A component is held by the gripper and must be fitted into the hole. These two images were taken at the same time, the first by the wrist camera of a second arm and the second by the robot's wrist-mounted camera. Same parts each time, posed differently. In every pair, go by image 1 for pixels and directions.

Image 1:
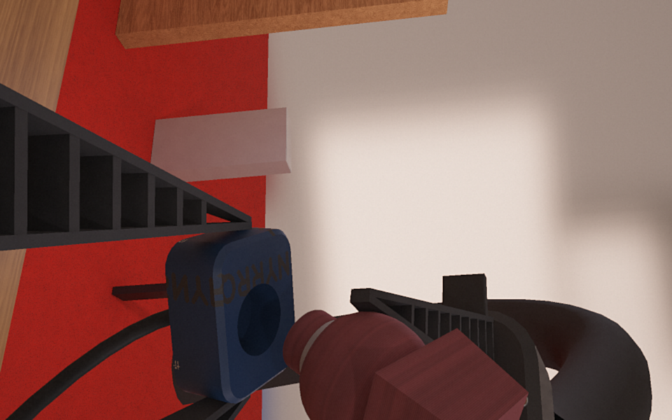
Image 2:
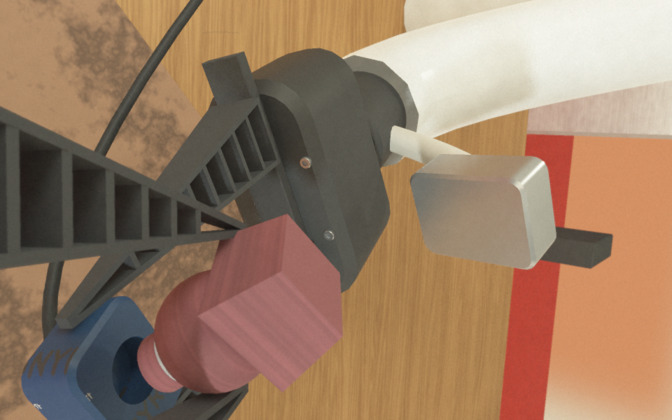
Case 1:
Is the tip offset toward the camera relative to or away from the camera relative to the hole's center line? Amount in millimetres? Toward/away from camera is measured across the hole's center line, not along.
away, 3.8 mm
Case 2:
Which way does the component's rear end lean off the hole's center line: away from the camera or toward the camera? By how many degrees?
toward, 5°
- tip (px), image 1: (305, 337)
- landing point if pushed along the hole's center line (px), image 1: (266, 331)

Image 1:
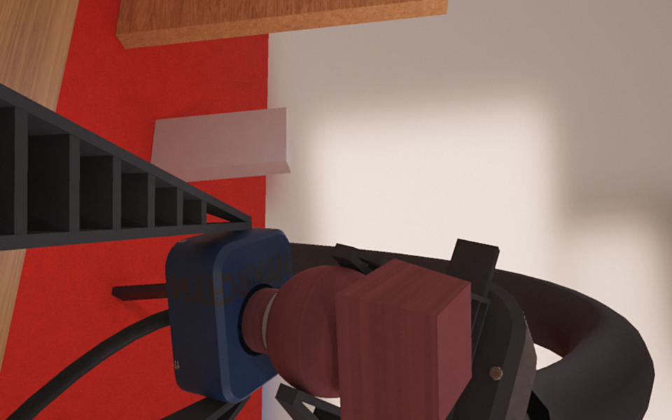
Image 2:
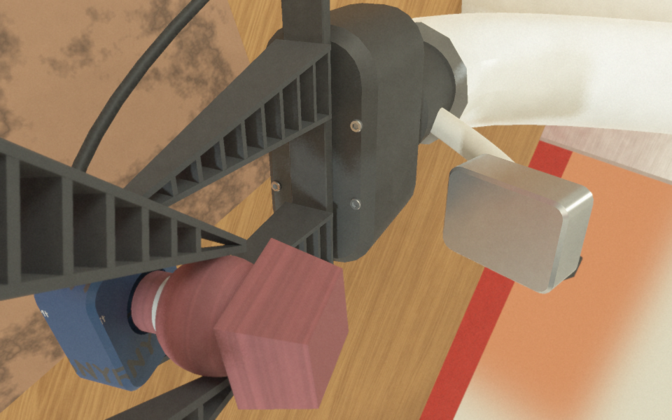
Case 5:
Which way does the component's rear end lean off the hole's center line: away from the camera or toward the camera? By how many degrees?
0°
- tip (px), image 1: (260, 319)
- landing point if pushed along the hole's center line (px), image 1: (260, 319)

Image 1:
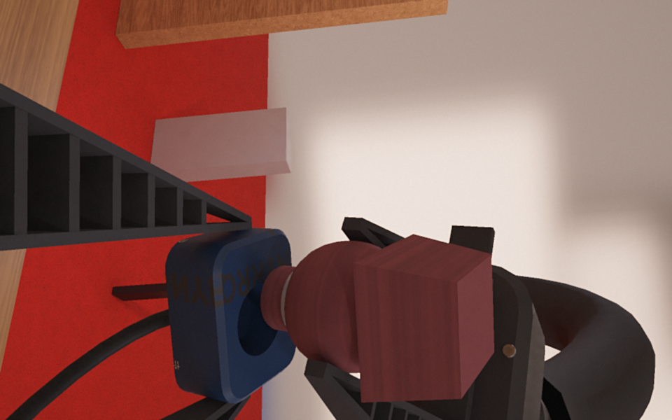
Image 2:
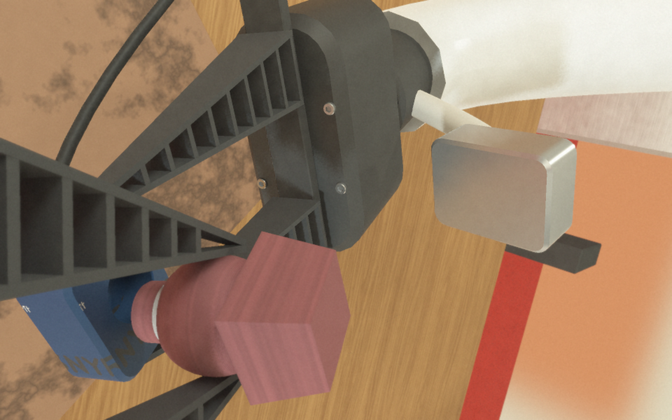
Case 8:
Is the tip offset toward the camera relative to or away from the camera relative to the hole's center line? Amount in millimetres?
away, 0.4 mm
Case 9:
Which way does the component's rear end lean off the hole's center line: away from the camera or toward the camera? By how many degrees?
toward, 2°
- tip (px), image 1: (279, 297)
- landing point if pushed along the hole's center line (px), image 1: (265, 295)

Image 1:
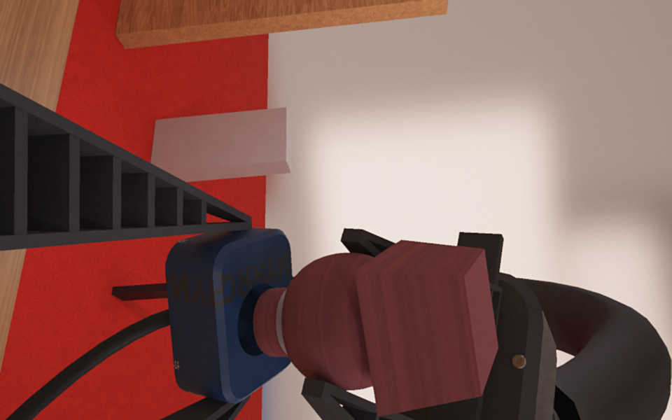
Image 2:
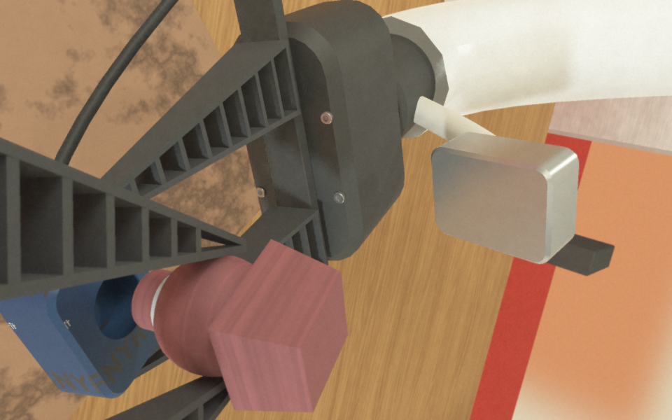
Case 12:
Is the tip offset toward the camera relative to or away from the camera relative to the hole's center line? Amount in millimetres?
toward, 4.3 mm
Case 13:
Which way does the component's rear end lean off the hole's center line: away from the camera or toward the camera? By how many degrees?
away, 2°
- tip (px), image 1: (271, 322)
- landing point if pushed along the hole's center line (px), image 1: (249, 318)

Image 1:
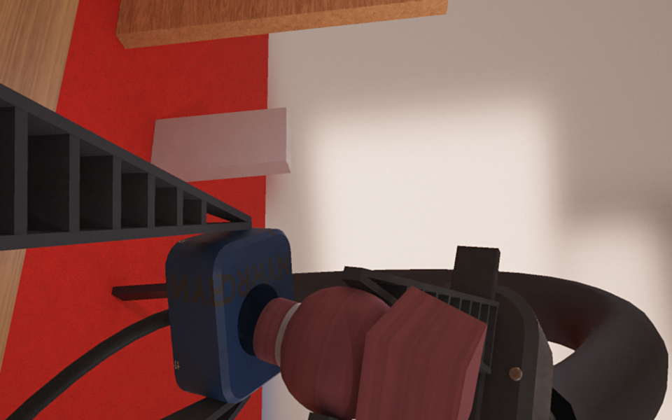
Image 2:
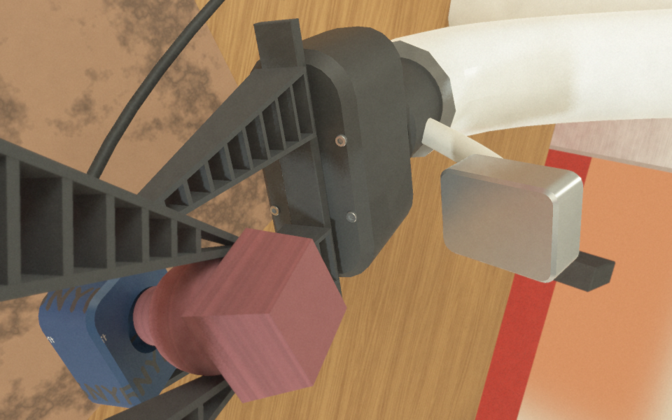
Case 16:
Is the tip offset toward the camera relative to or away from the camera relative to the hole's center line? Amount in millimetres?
away, 0.9 mm
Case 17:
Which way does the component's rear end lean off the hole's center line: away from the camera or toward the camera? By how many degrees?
away, 8°
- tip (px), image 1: (269, 327)
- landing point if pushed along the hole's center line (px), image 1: (261, 326)

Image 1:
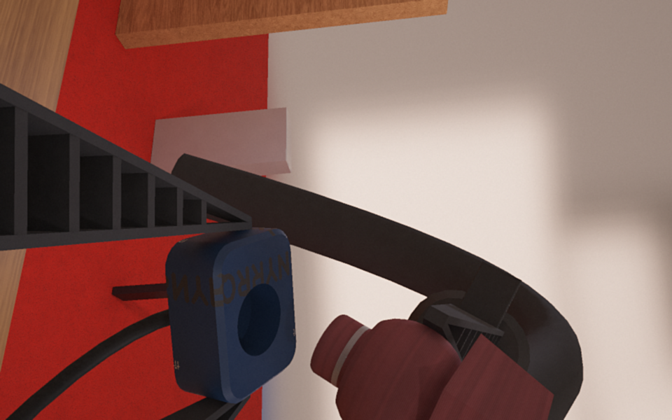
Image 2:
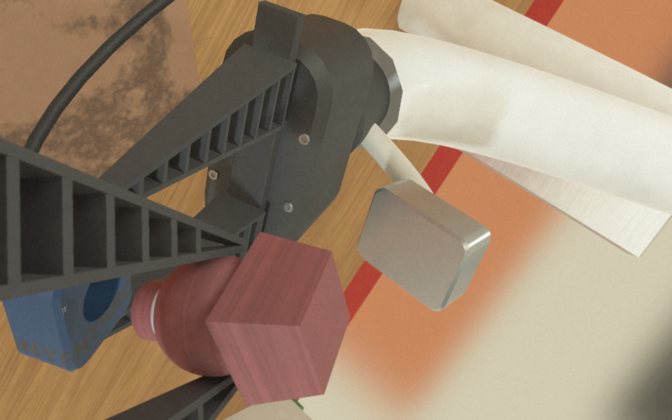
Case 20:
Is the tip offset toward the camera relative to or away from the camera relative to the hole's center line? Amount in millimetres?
away, 5.8 mm
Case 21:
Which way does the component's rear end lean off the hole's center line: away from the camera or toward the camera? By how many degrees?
away, 11°
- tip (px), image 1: (328, 342)
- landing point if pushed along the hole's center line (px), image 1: (271, 332)
